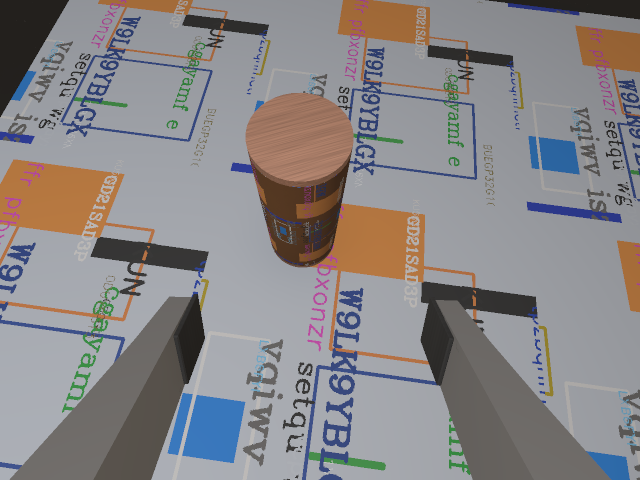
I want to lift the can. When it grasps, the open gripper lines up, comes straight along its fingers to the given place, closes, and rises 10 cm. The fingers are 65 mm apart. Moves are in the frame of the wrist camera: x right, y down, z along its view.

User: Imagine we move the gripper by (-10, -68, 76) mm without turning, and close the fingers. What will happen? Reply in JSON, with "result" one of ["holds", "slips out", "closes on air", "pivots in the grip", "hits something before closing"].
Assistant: {"result": "holds"}
